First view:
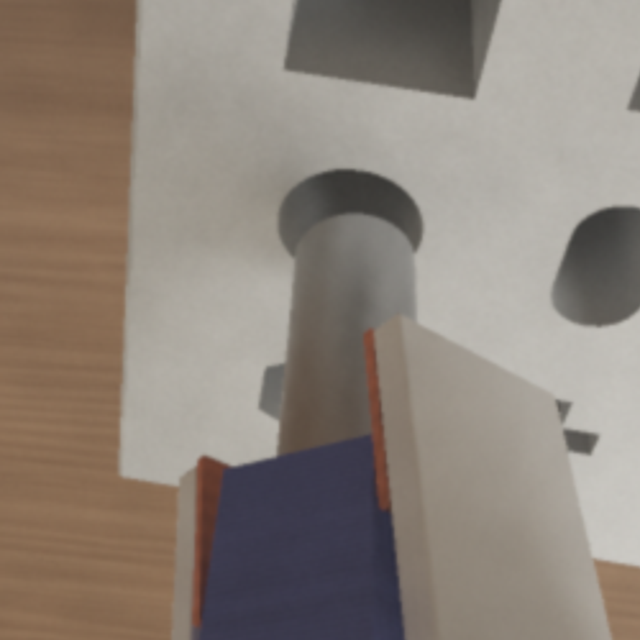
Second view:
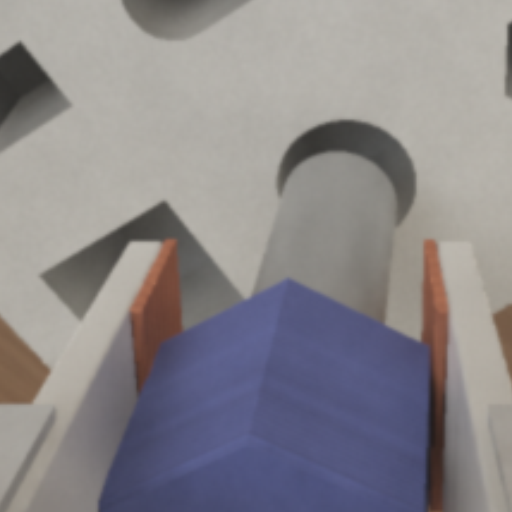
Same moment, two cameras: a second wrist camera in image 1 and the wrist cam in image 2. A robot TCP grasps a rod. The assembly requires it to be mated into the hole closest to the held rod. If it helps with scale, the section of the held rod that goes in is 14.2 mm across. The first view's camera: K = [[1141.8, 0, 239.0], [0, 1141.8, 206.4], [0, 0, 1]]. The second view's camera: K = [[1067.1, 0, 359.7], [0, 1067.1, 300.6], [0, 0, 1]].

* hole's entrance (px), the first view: (349, 227)
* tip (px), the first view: (354, 262)
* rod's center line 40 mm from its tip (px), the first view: (347, 536)
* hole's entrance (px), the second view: (346, 185)
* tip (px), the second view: (339, 204)
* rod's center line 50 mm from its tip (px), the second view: (284, 479)
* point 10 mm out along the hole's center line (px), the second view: (345, 221)
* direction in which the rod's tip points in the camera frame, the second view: [0.07, -0.53, 0.84]
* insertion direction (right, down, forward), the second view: [0.00, -0.53, 0.85]
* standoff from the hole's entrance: 0.67 cm
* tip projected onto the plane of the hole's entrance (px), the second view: (340, 181)
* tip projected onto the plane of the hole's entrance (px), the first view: (357, 226)
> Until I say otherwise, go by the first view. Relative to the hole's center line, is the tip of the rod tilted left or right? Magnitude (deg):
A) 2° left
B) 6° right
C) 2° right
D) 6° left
A
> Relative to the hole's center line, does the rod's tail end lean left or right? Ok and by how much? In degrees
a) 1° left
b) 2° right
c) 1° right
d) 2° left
b
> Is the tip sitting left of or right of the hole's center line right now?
right
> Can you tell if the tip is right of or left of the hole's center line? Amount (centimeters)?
right, 0.10 cm
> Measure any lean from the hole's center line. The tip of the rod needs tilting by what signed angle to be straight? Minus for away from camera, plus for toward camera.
+4°
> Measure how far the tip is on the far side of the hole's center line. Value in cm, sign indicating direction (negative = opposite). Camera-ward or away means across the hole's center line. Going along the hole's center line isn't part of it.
-0.03
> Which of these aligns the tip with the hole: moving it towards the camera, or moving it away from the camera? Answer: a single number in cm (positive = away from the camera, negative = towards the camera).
0.03
